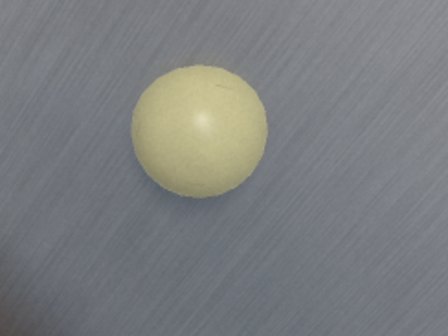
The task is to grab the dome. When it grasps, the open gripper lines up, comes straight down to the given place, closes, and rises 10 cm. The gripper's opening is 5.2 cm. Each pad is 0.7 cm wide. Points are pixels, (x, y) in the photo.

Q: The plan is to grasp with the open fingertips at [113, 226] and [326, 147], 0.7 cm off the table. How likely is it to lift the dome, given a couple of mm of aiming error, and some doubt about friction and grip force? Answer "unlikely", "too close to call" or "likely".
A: unlikely
